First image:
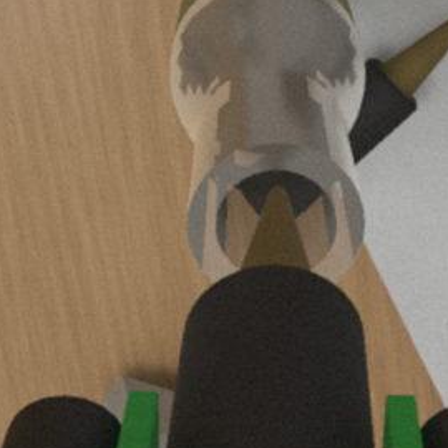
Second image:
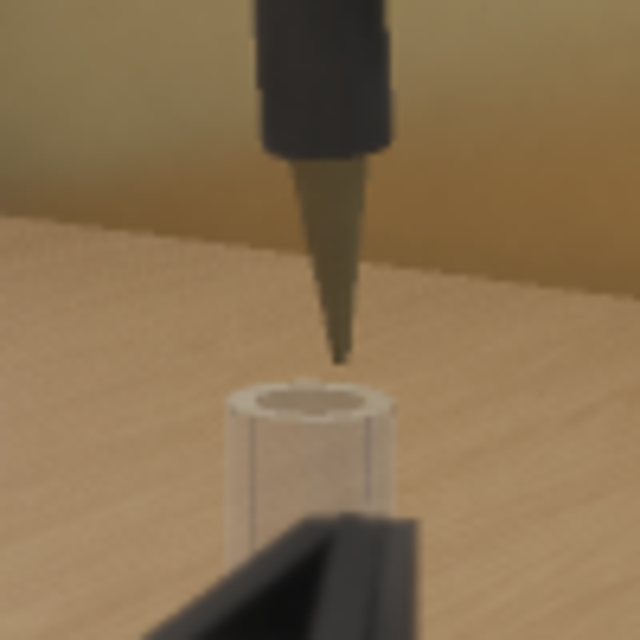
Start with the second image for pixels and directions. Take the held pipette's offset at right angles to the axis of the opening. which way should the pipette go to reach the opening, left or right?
left

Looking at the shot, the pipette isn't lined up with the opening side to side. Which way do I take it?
Left

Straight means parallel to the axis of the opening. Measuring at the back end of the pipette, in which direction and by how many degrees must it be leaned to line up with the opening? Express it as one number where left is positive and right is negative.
-4.5°

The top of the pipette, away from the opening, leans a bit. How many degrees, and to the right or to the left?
4.5° to the left

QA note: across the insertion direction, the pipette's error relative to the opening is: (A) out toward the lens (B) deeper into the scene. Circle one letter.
B

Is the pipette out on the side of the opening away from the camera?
Yes

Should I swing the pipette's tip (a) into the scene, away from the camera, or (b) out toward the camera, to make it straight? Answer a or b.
b
